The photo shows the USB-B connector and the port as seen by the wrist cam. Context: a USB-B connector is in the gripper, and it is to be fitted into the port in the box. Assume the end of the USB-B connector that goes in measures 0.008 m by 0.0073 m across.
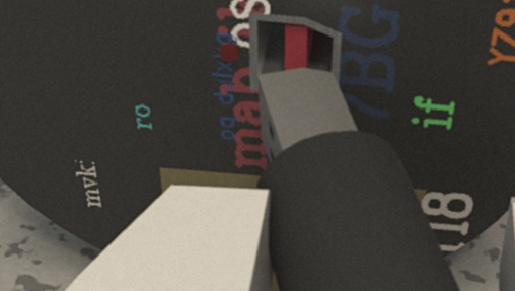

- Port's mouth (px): (294, 56)
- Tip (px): (296, 99)
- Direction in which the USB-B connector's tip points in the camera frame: [-0.32, -0.64, 0.69]
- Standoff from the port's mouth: 5.8 mm
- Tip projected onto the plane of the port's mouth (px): (302, 63)
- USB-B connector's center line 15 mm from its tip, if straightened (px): (276, 209)
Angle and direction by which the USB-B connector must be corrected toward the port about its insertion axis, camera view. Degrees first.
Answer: 3° clockwise
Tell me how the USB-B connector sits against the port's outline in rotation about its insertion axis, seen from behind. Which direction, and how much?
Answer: Counterclockwise, 3 degrees
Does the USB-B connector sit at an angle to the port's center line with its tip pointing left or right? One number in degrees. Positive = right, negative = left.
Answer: -20
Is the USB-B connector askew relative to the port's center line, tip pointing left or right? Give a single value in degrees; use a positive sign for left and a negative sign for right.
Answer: 20
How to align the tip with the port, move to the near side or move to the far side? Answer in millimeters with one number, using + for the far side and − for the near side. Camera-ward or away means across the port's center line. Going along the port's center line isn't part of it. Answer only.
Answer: -0.6
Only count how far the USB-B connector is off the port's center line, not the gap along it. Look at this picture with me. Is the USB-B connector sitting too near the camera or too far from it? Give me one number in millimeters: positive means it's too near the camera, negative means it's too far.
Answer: -0.6 mm
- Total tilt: 20 deg
